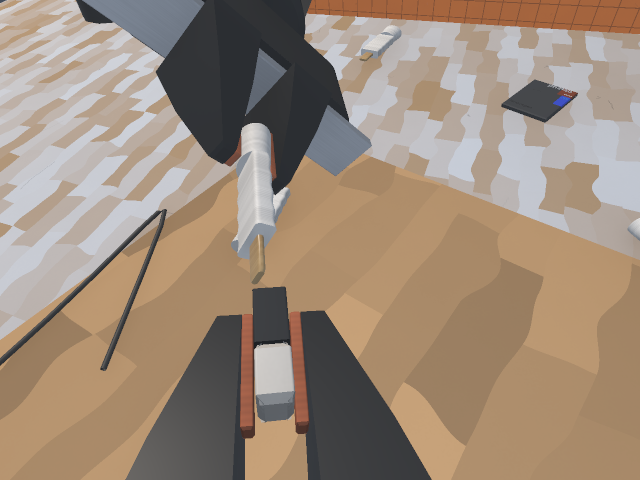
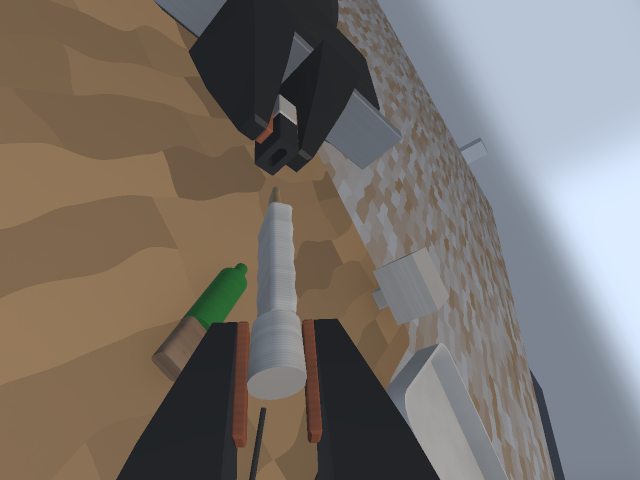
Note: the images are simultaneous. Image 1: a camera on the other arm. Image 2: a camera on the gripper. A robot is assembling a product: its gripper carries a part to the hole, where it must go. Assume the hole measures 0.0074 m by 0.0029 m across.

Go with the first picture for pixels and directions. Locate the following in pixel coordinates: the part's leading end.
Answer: (257, 278)
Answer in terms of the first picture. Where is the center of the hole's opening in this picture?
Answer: (269, 302)
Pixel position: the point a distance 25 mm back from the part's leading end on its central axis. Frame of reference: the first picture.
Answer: (254, 205)
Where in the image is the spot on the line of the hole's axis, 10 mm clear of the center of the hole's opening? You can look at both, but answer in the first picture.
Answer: (267, 266)
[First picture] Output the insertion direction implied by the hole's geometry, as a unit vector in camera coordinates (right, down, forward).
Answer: [0.13, 0.76, -0.64]
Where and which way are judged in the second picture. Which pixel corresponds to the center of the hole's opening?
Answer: (276, 157)
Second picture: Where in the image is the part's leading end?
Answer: (274, 193)
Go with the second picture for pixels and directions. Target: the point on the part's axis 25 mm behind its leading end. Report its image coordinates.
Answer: (275, 265)
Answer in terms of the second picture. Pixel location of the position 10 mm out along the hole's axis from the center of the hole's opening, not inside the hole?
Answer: (277, 181)
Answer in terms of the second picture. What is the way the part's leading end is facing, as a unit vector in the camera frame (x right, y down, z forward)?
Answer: [-0.08, -0.75, 0.66]
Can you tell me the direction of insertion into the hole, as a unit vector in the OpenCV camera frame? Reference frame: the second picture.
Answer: [-0.08, -0.75, 0.66]
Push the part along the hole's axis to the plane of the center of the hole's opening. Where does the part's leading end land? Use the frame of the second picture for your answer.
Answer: (273, 170)
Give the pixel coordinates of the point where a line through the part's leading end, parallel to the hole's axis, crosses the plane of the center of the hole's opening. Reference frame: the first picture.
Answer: (259, 313)
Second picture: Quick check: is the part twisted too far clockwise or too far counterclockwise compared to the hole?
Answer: counterclockwise
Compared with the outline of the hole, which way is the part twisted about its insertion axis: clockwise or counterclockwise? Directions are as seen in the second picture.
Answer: It's twisted counterclockwise.
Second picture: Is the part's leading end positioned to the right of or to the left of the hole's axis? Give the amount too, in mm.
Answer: 1 mm left
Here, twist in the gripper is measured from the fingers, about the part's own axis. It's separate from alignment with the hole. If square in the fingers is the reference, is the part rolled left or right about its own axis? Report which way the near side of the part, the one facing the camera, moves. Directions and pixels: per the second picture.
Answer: right
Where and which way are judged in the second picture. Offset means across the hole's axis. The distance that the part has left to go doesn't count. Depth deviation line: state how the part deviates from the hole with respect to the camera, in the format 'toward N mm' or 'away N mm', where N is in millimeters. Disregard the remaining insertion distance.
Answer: away 5 mm
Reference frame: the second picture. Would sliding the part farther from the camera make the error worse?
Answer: Yes
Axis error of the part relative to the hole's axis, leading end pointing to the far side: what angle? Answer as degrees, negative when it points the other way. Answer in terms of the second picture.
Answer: 0
